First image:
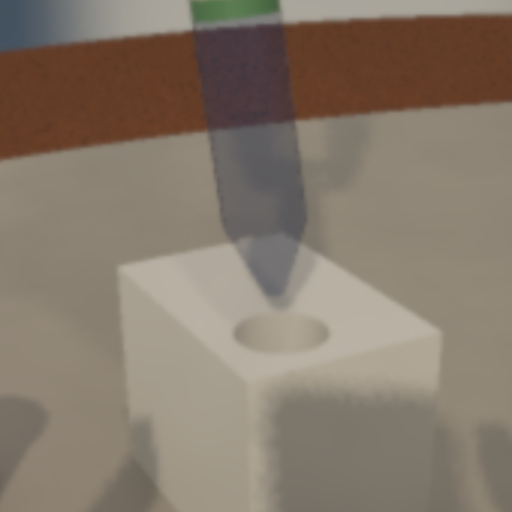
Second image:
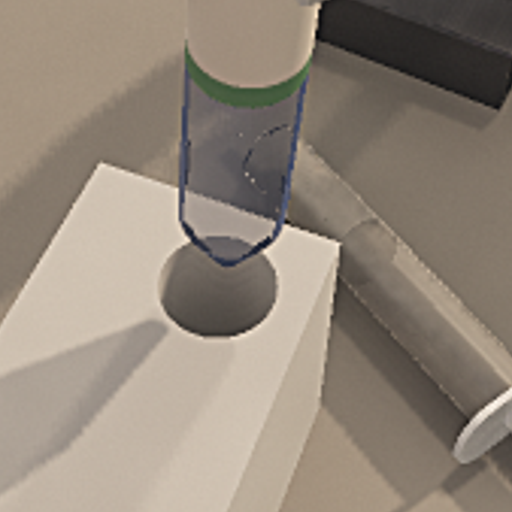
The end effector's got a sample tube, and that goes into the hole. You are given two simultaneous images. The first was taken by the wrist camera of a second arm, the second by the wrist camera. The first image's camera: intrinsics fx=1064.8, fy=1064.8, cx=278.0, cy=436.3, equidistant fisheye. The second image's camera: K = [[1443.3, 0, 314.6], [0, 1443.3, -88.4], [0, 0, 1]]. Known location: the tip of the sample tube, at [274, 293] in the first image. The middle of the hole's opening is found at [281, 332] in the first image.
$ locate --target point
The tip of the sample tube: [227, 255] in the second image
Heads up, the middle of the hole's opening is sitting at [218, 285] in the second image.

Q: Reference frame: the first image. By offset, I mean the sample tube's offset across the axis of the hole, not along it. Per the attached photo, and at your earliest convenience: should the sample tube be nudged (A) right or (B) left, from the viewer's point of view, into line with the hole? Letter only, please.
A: A
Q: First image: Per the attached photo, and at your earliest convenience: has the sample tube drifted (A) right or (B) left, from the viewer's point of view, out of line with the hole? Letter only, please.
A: B
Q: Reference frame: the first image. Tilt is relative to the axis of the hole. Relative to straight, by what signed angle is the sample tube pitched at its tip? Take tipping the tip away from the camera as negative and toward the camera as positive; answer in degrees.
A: +4°
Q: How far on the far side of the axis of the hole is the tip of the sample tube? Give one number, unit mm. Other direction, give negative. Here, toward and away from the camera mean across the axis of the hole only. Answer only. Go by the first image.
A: -0.7
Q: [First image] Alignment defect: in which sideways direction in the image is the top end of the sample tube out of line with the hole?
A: Left
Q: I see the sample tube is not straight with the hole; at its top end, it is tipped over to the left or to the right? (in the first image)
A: It is tipped to the left.
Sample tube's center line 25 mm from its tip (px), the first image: [258, 174]
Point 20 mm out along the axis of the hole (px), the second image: [220, 211]
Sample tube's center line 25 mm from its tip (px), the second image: [235, 176]
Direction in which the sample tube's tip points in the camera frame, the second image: [-0.09, 0.65, 0.75]
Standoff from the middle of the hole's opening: 9.1 mm
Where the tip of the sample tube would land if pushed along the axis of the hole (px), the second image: [226, 288]
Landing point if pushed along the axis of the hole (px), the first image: [275, 333]
